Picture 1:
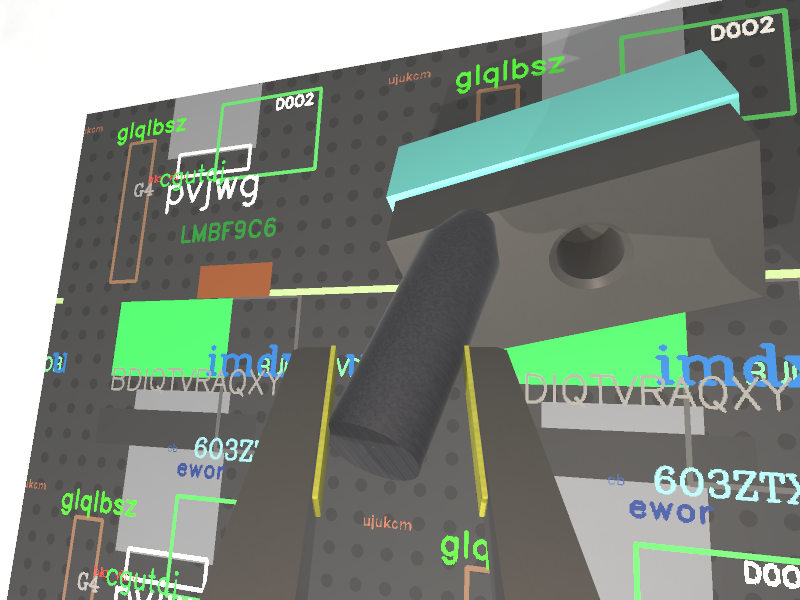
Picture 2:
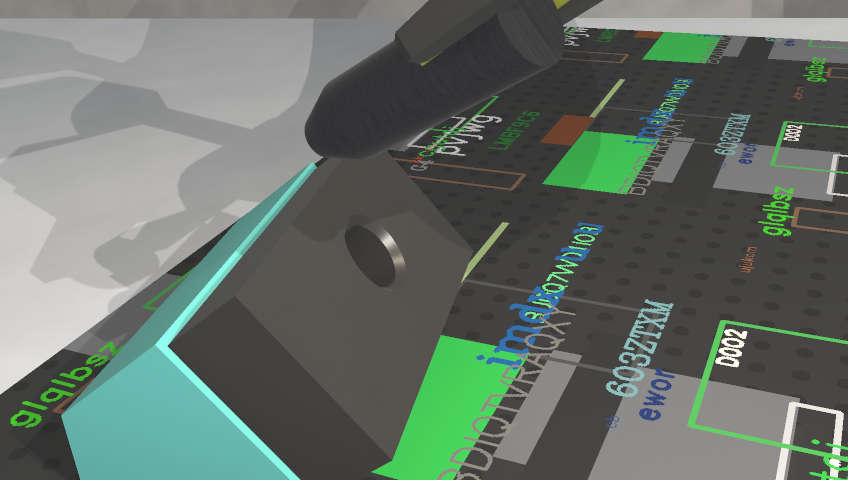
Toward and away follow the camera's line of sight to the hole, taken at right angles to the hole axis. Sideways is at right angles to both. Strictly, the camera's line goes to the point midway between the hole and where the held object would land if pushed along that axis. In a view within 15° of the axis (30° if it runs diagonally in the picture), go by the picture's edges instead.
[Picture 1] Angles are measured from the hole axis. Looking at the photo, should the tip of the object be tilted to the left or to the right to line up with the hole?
To the left.
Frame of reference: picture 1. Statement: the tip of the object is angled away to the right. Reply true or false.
true
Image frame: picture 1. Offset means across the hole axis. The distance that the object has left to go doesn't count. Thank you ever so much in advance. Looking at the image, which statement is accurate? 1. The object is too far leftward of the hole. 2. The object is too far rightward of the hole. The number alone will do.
1
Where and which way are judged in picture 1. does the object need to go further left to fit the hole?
no
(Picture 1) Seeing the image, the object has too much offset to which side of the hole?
The left
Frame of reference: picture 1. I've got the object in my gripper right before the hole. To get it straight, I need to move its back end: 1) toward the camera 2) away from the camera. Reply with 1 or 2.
1
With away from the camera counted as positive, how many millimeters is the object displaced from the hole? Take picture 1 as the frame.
-28.8 mm
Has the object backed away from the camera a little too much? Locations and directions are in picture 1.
No
